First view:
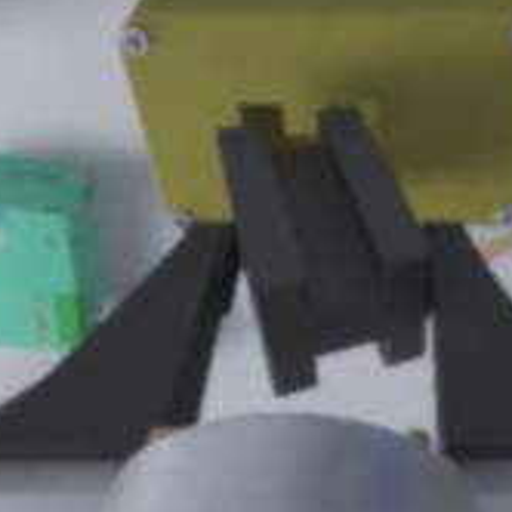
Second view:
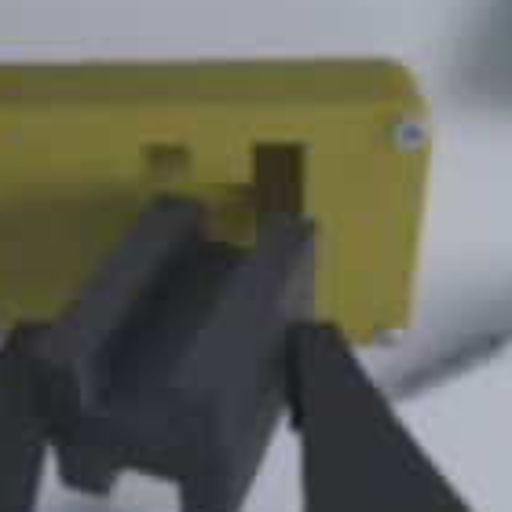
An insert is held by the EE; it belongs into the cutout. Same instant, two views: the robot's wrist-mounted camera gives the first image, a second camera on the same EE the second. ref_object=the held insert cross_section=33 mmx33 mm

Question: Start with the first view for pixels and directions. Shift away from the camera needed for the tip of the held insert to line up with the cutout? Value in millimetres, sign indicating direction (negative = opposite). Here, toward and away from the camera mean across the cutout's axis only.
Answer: 5

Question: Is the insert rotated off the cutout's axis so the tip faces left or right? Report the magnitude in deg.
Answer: left, 19 degrees

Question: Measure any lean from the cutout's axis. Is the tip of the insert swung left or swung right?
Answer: It's swung left.

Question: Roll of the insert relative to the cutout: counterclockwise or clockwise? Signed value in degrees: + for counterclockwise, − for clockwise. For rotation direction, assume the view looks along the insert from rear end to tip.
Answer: -1
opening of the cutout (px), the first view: (313, 159)
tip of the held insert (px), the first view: (292, 168)
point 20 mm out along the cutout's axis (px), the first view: (305, 208)
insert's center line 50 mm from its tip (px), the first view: (347, 321)
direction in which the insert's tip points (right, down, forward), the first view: [-0.32, -0.61, 0.72]
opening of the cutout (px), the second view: (223, 214)
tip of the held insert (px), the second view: (240, 269)
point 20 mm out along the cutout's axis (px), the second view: (220, 271)
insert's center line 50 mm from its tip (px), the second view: (138, 439)
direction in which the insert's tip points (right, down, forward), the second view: [0.32, -0.57, 0.76]
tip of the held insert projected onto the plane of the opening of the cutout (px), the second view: (241, 236)
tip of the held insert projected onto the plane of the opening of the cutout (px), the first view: (297, 141)

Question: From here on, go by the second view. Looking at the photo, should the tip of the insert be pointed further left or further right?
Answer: It should be pointed further left.

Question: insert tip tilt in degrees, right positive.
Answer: 19
